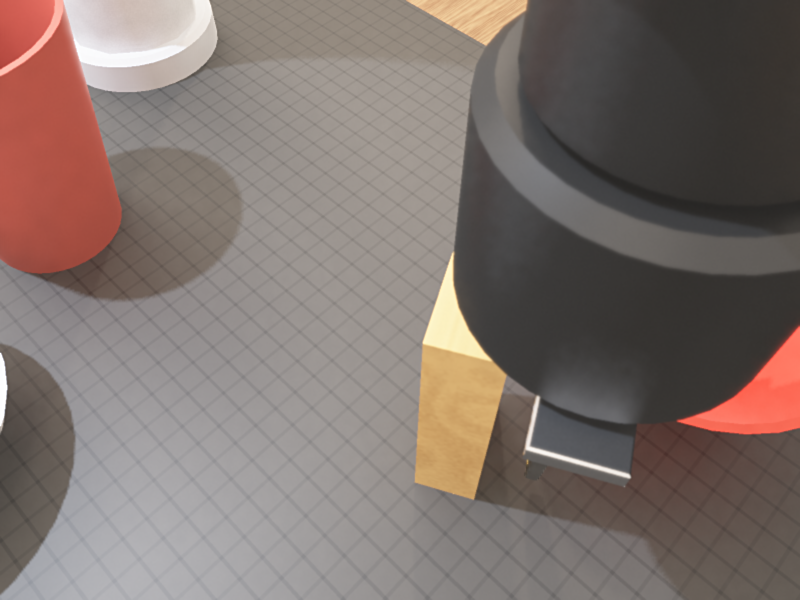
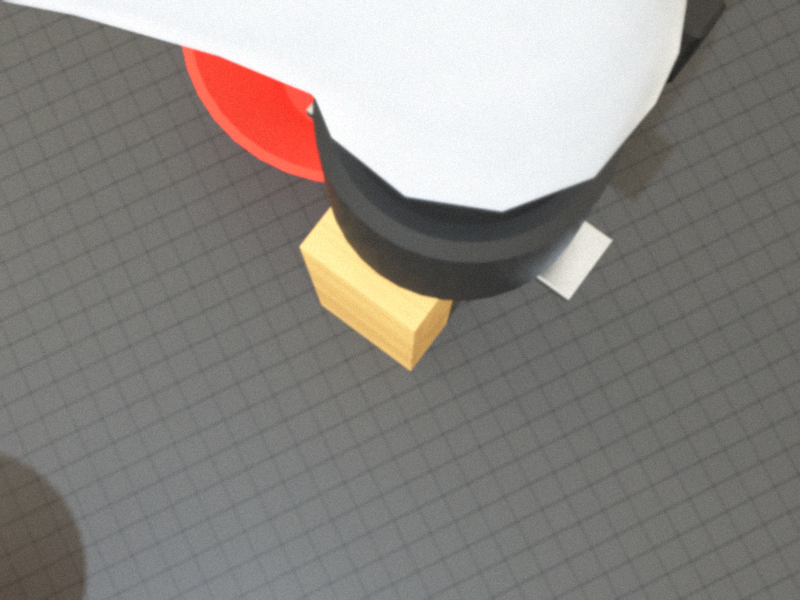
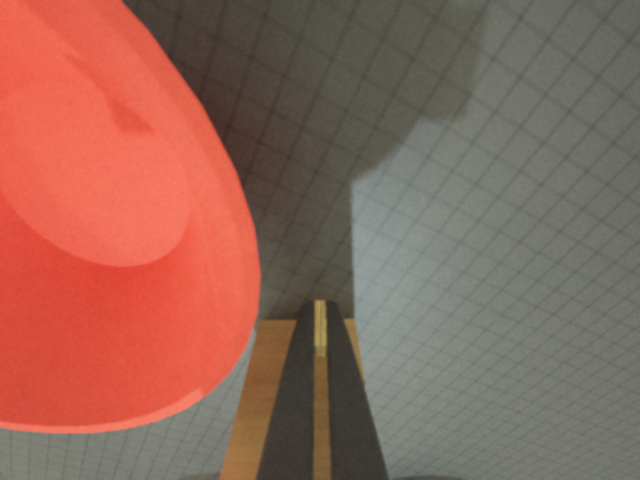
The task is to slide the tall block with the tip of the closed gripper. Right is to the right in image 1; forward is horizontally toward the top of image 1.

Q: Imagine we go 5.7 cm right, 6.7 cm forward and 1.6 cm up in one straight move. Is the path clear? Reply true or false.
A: false
